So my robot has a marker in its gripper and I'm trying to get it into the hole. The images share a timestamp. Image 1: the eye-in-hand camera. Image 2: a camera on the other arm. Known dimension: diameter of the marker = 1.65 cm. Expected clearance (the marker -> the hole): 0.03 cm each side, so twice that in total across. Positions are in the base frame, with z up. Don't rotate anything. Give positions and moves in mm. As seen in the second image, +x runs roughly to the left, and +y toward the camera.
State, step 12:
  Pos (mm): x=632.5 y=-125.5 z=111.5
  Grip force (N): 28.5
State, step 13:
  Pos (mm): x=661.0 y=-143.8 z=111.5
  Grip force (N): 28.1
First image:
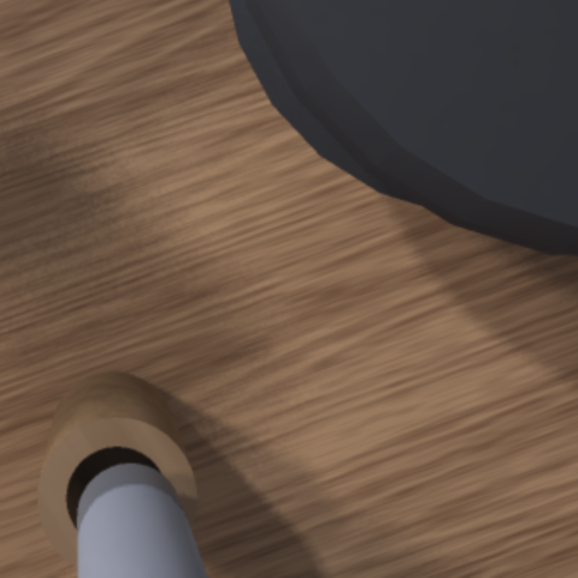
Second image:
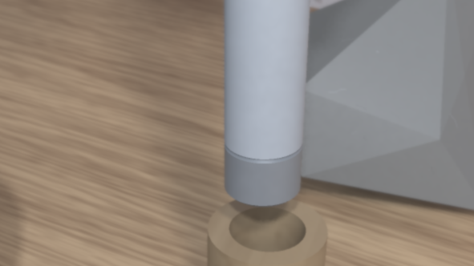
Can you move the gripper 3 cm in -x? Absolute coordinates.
x=631.0 y=-143.8 z=111.5
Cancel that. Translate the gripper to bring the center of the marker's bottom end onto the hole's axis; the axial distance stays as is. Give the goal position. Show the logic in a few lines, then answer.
Now at x=661.0 y=-143.8 z=111.5
Move by x=-1.5 y=1.0 z=0.0
x: 661.0 - 1.5 = 659.5
y: -143.8 + 1.0 = -142.8
z: 111.5 + 0.0 = 111.5
=> x=659.5 y=-142.8 z=111.5
